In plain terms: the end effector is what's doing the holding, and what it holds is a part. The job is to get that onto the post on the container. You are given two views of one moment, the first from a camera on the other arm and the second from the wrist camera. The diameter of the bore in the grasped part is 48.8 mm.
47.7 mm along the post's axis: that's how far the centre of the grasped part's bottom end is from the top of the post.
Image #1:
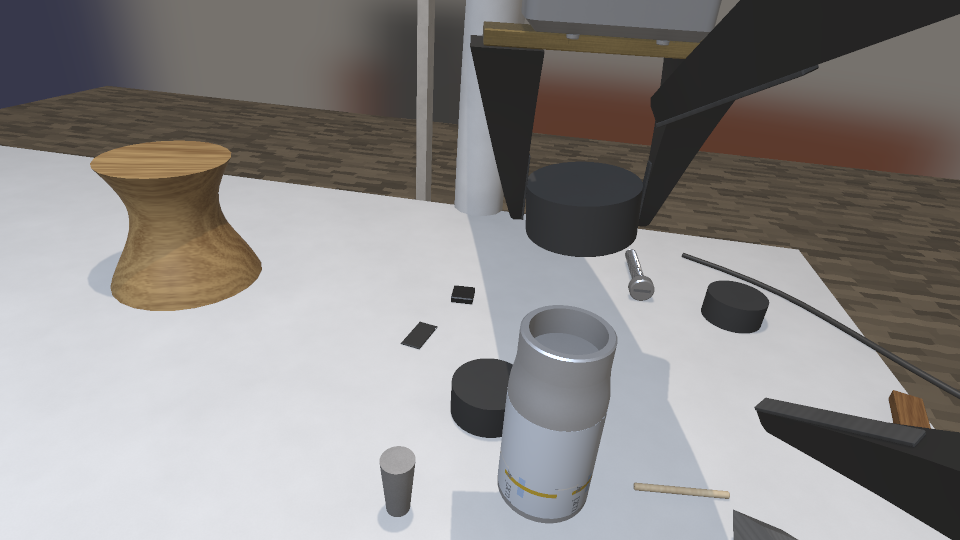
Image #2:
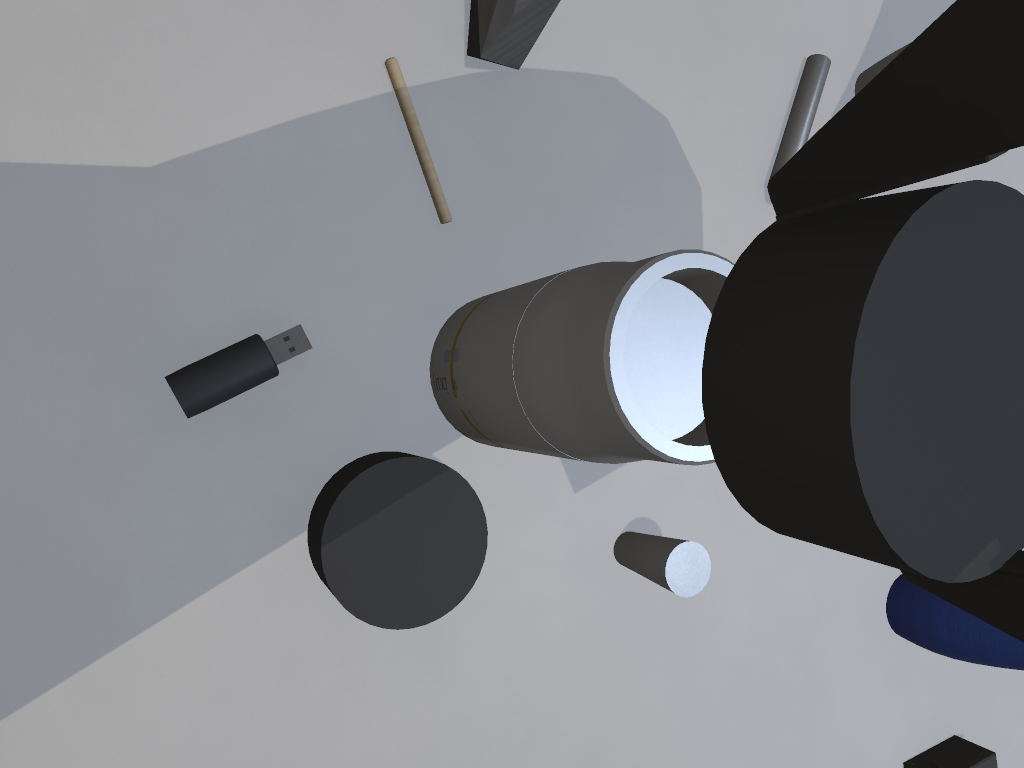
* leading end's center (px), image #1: (580, 229)
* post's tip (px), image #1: (568, 330)
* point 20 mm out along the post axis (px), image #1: (574, 295)
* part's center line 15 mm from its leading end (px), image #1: (582, 200)
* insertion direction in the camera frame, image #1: [-0.06, 0.87, 0.48]
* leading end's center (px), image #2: (824, 374)
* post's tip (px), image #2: (699, 357)
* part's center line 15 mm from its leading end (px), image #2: (916, 380)
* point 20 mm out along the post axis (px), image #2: (764, 352)
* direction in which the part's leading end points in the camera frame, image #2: [-0.49, -0.06, 0.87]
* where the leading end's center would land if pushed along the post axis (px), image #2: (649, 379)
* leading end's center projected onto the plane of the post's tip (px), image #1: (566, 314)
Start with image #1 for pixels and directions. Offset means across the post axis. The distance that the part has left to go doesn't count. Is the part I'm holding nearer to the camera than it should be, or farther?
It's farther than it should be.
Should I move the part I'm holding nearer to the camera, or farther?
I should move it nearer.
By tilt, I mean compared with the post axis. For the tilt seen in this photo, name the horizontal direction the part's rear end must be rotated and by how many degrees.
Right, 5°
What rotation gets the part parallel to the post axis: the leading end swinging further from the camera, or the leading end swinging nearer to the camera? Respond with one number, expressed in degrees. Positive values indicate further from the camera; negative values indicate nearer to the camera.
-4
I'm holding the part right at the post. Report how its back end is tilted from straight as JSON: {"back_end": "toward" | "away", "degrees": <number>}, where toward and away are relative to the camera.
{"back_end": "toward", "degrees": 4}
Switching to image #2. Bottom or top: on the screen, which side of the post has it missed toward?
bottom
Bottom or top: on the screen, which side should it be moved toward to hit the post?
top
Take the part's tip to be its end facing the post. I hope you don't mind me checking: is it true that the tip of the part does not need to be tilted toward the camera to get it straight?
Yes
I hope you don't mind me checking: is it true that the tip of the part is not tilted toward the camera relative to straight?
No
